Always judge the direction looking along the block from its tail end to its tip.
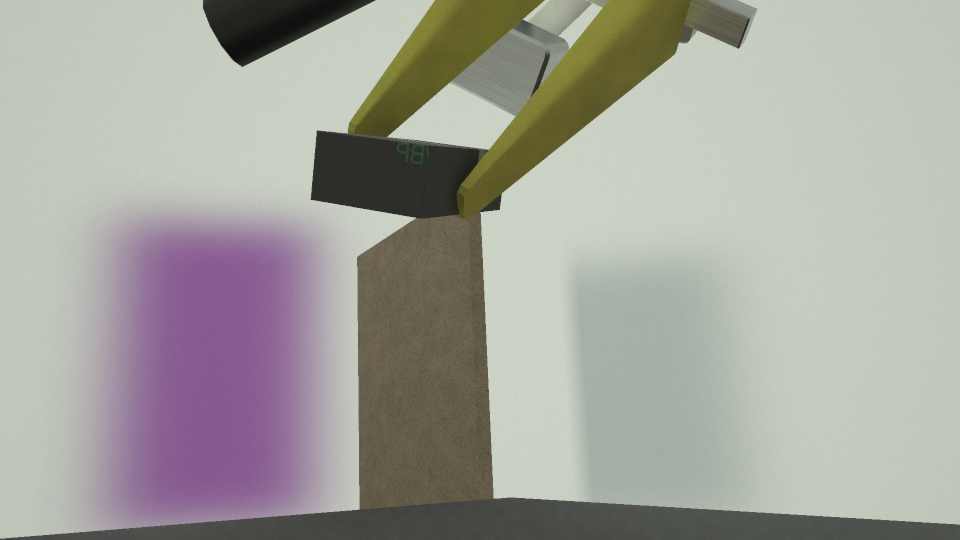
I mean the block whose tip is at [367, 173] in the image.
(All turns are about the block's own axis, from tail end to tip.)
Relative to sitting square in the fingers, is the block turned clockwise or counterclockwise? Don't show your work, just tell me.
Clockwise

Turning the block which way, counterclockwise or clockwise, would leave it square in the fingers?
Counterclockwise

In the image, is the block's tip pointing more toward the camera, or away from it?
Toward
